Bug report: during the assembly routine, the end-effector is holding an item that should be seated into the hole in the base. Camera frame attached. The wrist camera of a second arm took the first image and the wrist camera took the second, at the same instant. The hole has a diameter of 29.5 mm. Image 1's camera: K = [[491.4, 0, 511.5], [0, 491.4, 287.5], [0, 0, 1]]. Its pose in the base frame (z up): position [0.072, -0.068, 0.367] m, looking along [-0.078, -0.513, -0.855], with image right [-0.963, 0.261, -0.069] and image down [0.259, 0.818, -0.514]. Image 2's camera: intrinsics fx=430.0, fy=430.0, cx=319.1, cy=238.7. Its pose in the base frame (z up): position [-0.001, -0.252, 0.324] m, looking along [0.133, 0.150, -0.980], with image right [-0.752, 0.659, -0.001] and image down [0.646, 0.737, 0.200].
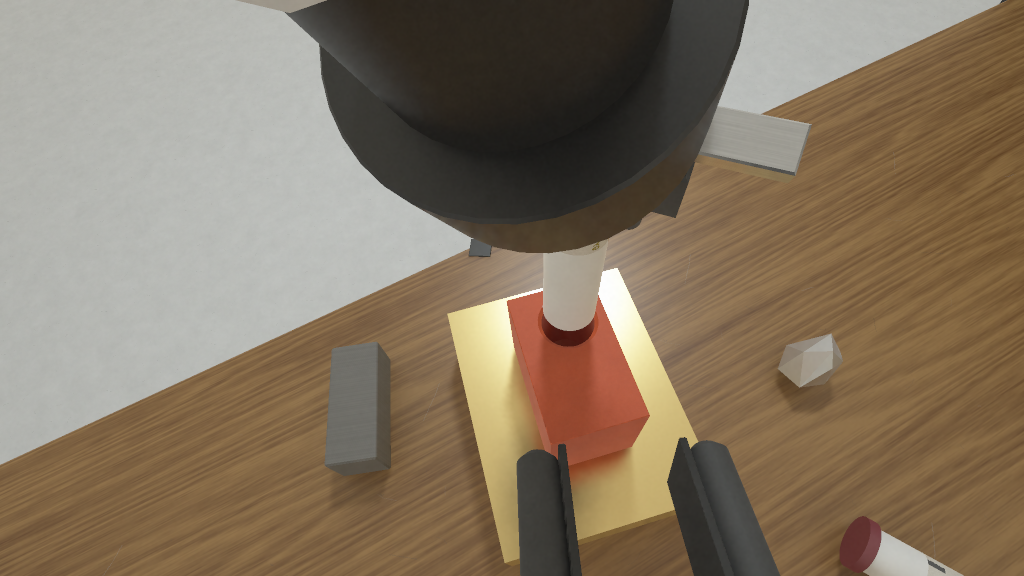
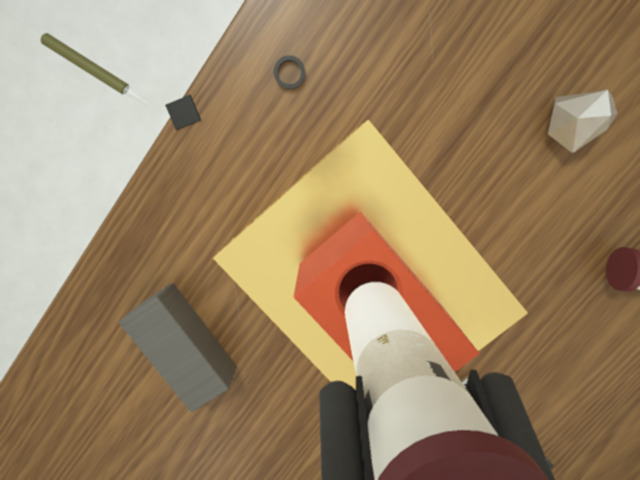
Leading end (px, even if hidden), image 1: [568, 309]
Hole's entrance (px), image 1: [567, 320]
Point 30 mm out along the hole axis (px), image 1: [569, 293]
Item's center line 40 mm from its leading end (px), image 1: [573, 262]
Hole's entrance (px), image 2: [368, 293]
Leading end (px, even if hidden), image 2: [375, 311]
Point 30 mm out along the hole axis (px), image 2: [376, 316]
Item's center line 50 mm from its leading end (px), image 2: [393, 356]
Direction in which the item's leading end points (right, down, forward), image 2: [0.00, -0.14, 0.99]
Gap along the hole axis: 17.9 mm
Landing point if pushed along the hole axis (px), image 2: [370, 297]
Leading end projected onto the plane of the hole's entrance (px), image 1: [567, 324]

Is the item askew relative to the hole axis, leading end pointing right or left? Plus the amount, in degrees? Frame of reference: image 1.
Left, 1.2°

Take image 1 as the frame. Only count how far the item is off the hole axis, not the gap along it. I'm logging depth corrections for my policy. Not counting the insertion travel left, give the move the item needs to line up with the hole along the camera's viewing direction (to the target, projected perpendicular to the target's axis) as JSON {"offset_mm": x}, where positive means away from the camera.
{"offset_mm": 2.4}

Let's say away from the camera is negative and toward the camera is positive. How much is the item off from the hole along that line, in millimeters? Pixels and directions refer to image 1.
+2.4 mm

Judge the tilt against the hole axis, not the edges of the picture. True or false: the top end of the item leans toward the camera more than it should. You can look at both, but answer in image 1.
False

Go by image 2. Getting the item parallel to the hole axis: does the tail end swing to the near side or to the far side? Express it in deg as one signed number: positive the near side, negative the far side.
-3.6

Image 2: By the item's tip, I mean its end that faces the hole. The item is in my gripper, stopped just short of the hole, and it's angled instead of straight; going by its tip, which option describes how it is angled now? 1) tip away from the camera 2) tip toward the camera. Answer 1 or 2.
1

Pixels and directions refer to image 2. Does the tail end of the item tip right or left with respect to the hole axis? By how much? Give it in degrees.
Right, 1.2°

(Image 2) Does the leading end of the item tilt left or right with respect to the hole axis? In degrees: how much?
Left, 1.2°
